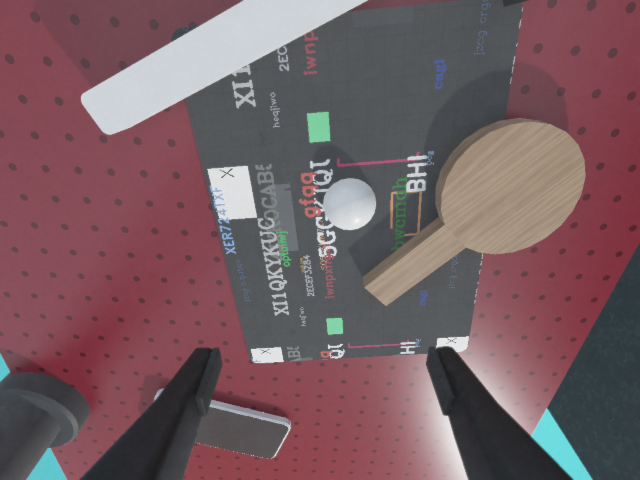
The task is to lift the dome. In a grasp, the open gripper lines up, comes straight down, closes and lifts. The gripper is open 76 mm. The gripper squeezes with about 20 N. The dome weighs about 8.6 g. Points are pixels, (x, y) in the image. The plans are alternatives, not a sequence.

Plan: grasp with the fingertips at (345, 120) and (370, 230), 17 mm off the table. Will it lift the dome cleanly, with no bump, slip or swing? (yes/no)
no

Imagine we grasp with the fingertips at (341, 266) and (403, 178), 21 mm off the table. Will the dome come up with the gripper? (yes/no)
no

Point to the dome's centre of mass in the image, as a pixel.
(350, 207)
